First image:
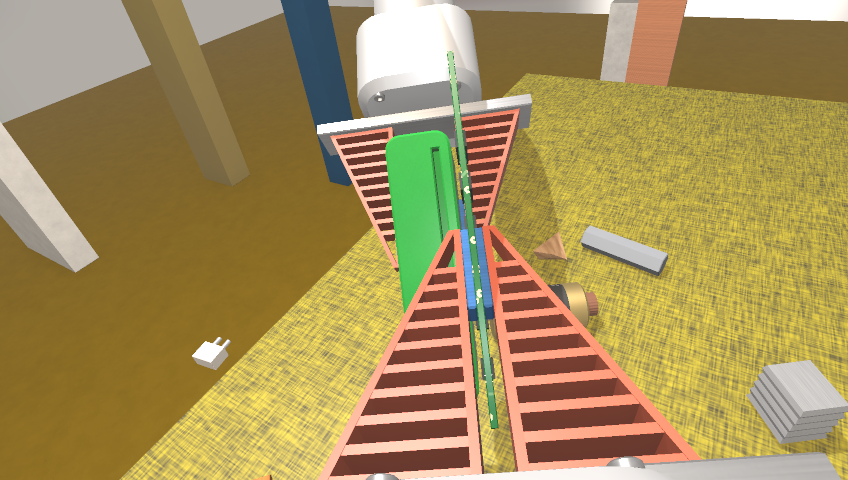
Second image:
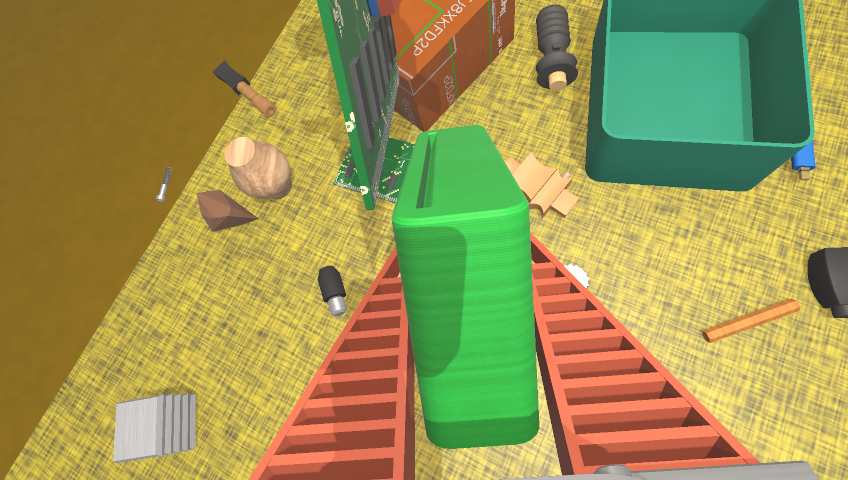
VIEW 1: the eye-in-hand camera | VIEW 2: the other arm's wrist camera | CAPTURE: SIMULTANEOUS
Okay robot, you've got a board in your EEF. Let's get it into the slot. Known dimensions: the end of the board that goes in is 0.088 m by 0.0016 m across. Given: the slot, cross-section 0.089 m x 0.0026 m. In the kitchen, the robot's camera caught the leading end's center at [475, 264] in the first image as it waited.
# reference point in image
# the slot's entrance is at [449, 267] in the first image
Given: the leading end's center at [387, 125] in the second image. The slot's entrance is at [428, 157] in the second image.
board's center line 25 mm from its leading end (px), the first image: [473, 250]
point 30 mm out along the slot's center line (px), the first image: [444, 273]
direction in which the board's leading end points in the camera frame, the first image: [0.13, 0.22, 0.97]
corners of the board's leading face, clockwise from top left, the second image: [394, 81], [399, 81], [375, 204], [367, 205]
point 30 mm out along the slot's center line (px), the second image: [413, 37]
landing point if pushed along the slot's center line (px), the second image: [393, 162]
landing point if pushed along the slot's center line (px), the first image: [475, 263]

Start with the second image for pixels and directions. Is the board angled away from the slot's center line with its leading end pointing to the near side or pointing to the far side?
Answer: far side

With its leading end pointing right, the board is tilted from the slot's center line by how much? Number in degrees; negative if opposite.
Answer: 1

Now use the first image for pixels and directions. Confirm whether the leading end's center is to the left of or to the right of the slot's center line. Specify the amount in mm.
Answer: right, 10 mm

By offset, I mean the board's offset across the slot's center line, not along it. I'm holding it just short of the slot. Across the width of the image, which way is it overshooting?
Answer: To the right.
